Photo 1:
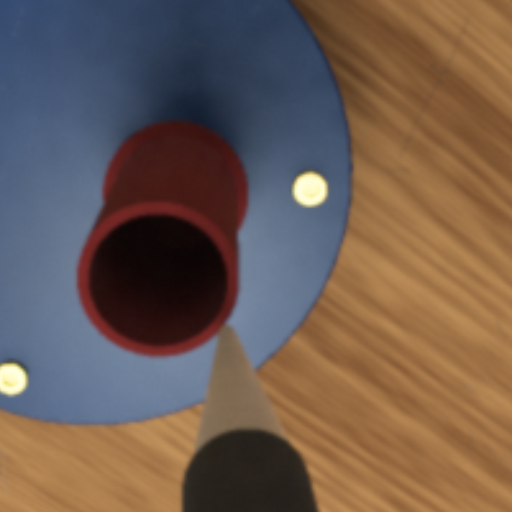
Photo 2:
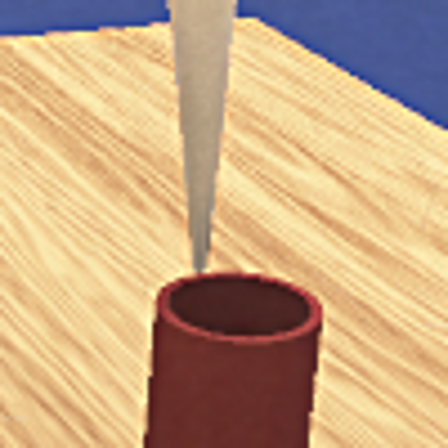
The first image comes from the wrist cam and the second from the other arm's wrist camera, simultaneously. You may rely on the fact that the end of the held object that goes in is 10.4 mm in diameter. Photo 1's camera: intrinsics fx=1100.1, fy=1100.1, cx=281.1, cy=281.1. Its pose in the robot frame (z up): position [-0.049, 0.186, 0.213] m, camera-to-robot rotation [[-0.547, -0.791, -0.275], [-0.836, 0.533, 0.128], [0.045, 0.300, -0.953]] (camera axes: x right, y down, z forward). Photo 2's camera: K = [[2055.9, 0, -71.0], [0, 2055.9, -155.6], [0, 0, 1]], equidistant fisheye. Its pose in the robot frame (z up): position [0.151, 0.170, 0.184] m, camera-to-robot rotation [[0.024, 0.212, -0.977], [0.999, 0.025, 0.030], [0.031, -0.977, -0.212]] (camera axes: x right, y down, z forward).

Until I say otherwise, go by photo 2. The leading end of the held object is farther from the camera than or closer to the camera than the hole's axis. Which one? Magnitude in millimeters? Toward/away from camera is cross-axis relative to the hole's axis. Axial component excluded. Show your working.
Photo 2: tip at (199, 269), hole at (239, 305)
Photo 1: tip at (226, 332), hole at (158, 281)
Let g be the gap along the axis, d the offset away from photo 2's camera, and s the offset to the right in photo 2
s ≈ -5.5 mm
In photo 2 it looks 4.3 mm out along the axis: 0.91 g + 0.42 d = 4.3
In photo 1 it looks 4.8 mm out along the axis: 0.31 g + 0.78 d + 0.55 s = 4.8
Solving: g = 0.1 mm, d = 10.0 mm
Answer: Farther, 10.0 mm
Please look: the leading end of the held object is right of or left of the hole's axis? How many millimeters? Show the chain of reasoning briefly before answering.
Tip at (199, 269), hole at (239, 305)
Gap along the axis ≈ 0.2 mm
Pushed straight in, it lands at (199, 270)
Its miss has a component of 42.8 px left
Scale that way ≈ 7.85 px/mm
Offset = 42.8 / 7.85 = 5.5 mm
Answer: Left, 5.5 mm
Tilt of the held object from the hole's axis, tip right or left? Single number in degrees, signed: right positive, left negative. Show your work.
Tip at (199, 269)
30 mm back along its center line: (202, 51)
If it were straight, that would be at (216, 49)
The difference has a component of 14.4 px left
At about 8.01 px/mm, that's 14.4 / 8.01 = 1.8 mm
Its rear end leans asin(1.8 / 30) = 3° that way, so its tip points right
Answer: 3
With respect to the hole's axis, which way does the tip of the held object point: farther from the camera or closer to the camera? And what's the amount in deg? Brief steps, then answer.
Tip at (199, 269)
30 mm back along its center line: (202, 51)
If it were straight, that would be at (216, 49)
The difference has a component of 3.3 px closer to the camera
At about 2.43 px/mm, that's 3.3 / 2.43 = 1.4 mm
Its rear end leans asin(1.4 / 30) = 3° that way, so its tip points farther from the camera
Answer: Farther, 3 deg
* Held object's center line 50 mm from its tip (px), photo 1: (246, 492)
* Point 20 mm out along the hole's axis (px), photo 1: (147, 334)
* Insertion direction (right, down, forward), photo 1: [-0.05, -0.30, 0.95]
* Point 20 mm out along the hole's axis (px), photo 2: (252, 156)
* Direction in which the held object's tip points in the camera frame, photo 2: [0.04, 0.97, 0.25]
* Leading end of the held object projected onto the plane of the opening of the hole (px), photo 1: (226, 331)
